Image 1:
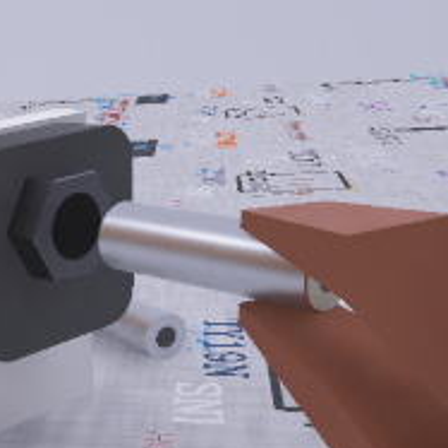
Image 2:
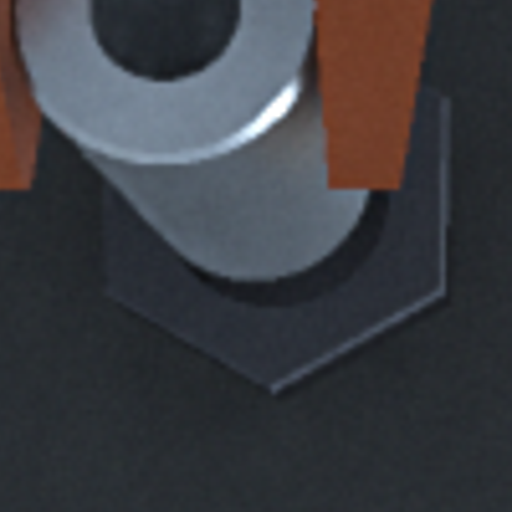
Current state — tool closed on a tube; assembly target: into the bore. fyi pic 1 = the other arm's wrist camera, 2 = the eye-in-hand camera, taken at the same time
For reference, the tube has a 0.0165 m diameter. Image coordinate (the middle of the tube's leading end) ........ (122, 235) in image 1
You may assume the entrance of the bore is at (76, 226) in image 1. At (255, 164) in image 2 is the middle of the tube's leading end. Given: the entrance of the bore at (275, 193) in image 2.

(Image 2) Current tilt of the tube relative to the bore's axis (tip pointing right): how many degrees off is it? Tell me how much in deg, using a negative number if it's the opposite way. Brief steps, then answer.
Tip at (255, 164)
50 mm back along its center line: (172, 18)
If it were straight, that would be at (173, 17)
The difference has a component of 1.6 px left
At about 18.87 px/mm, that's 1.6 / 18.87 = 0.1 mm
Its rear end leans asin(0.1 / 50) = 0° that way
Answer: 0
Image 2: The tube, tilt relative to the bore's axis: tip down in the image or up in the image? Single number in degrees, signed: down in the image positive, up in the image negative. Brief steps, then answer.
Tip at (255, 164)
50 mm back along its center line: (172, 18)
If it were straight, that would be at (173, 17)
The difference has a component of 1.9 px down in the image
At about 18.46 px/mm, that's 1.9 / 18.46 = 0.1 mm
Its rear end leans asin(0.1 / 50) = 0° that way
Answer: 0
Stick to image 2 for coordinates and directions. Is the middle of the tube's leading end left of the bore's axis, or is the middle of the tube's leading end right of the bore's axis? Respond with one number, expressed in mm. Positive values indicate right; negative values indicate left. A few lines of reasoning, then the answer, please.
Tip at (255, 164), bore at (275, 193)
Gap along the axis ≈ 15.0 mm
Pushed straight in, it lands at (272, 195)
Its miss has a component of 2.3 px left
Scale that way ≈ 13.13 px/mm
Offset = 2.3 / 13.13 = 0.2 mm
Answer: -0.2
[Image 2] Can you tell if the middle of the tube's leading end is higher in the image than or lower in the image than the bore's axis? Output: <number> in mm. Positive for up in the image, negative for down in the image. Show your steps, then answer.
Tip at (255, 164), bore at (275, 193)
Gap along the axis ≈ 15.0 mm
Pushed straight in, it lands at (272, 195)
Its miss has a component of 2.0 px down in the image
Scale that way ≈ 13.01 px/mm
Offset = 2.0 / 13.01 = 0.2 mm
Answer: -0.2
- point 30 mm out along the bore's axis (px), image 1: (172, 243)
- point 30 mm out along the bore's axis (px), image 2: (238, 126)
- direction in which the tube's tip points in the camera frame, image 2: [0.00, 0.19, 0.98]
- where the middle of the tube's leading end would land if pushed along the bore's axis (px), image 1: (77, 227)
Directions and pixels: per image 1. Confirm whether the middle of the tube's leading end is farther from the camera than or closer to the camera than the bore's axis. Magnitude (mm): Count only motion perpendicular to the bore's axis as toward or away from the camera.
0.2 mm farther
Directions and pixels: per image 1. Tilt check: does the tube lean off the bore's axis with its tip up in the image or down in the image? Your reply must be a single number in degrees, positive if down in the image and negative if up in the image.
0
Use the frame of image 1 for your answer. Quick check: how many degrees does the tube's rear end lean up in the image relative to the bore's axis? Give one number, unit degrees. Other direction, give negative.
0
